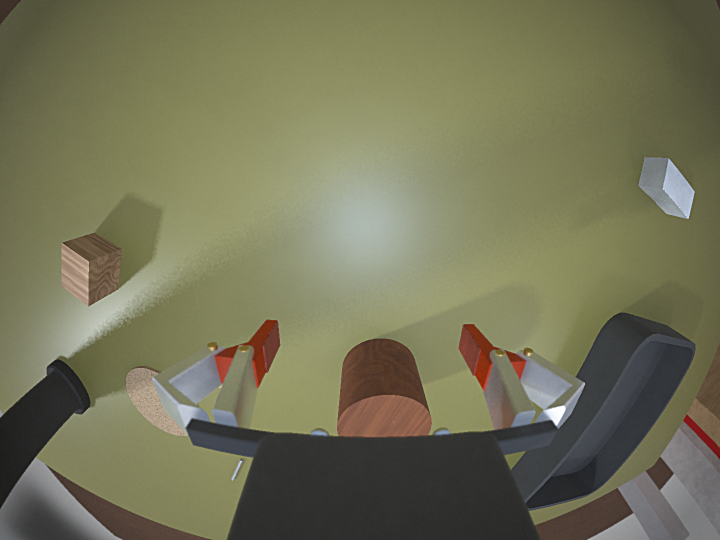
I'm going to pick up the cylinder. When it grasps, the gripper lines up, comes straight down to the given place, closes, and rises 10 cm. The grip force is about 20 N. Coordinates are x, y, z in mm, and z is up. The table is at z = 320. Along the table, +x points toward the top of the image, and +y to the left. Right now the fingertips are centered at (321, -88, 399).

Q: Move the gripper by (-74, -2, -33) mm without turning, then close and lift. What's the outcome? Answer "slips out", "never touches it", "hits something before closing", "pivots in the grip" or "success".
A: success
